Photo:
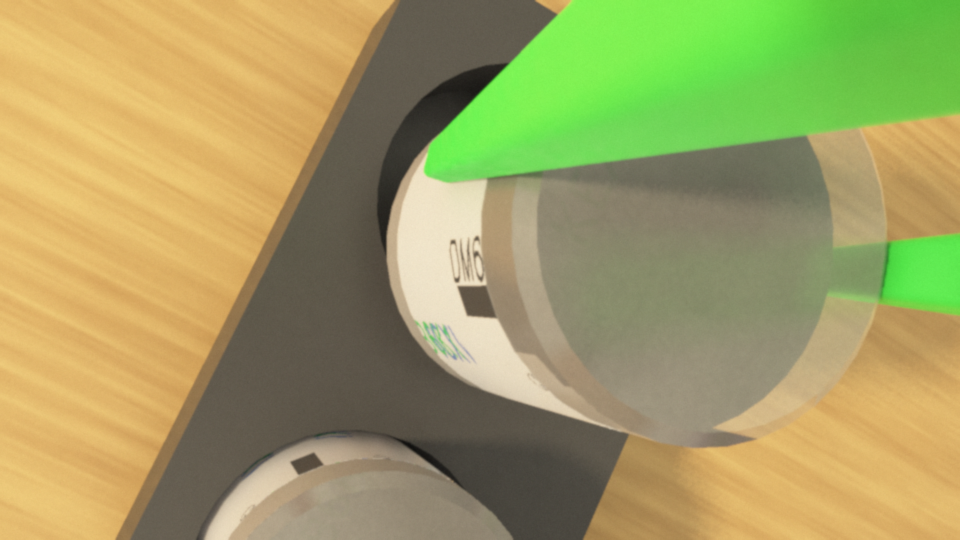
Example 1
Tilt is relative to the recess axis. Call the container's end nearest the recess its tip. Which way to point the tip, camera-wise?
Away from the camera.
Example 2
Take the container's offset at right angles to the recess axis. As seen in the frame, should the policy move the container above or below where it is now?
Above
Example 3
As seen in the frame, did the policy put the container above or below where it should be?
Below
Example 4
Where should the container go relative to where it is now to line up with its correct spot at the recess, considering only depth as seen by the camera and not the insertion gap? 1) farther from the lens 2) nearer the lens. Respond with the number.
1
